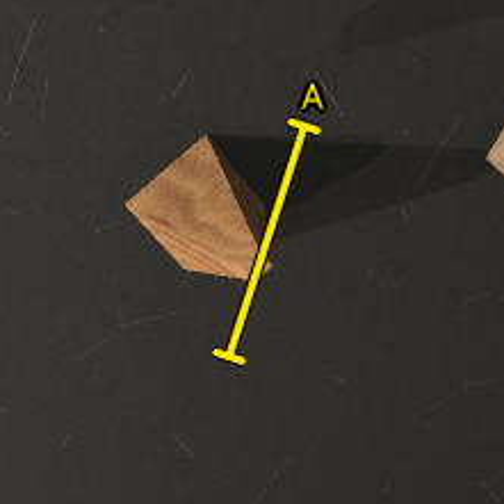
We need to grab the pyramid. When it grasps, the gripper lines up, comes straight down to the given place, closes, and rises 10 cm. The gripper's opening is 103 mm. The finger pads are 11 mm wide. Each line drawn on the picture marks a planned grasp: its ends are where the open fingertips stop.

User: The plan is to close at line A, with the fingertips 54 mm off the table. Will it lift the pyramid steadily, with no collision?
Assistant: No
